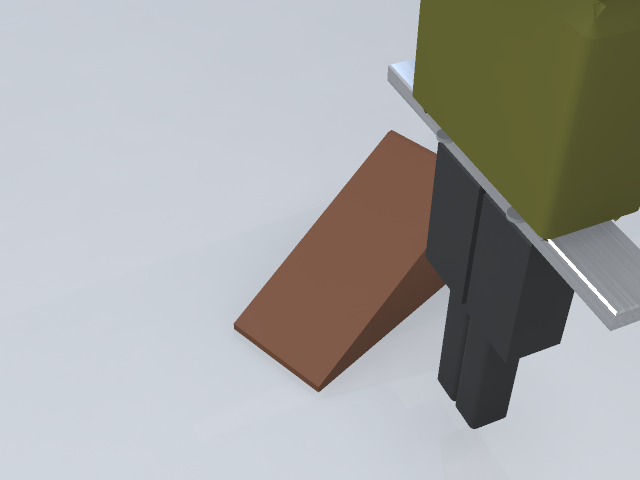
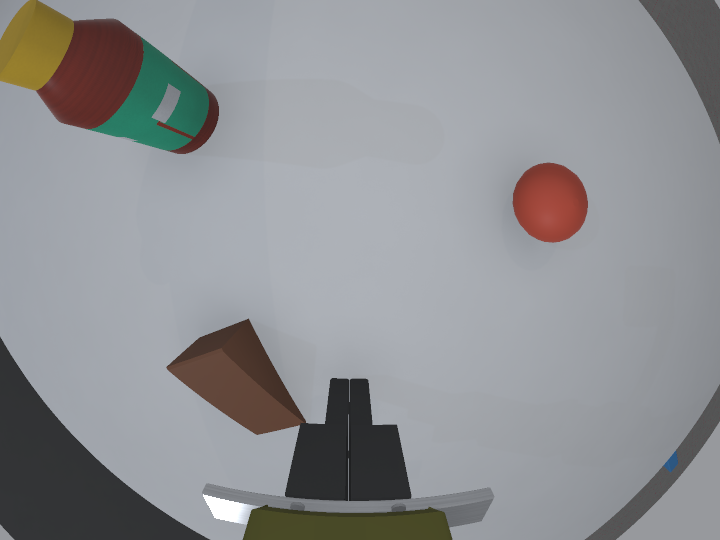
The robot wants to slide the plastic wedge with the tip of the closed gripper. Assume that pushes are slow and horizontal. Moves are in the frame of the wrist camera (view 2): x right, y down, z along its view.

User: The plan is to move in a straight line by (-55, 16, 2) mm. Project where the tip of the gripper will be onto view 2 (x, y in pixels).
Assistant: (266, 403)

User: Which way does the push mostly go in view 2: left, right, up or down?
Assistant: left

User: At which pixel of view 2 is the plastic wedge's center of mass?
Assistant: (236, 378)

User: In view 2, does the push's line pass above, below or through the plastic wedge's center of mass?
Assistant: Below it

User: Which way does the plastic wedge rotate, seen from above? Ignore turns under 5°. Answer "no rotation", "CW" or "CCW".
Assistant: CW

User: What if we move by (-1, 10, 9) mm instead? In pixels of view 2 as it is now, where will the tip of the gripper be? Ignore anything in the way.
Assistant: (347, 395)
